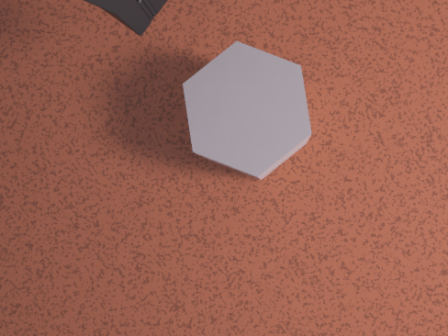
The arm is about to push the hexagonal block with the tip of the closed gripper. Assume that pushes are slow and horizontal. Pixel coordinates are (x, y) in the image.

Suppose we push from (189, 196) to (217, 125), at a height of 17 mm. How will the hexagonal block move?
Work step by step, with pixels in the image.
In the image, it goes mostly up.
The center of mass is at (250, 116).
The push's line passes left of the center of mass.
Pushing up, left of the center of mass, turns it clockwise.
Answer: It slides, and turns clockwise by about 20° (seen from above).
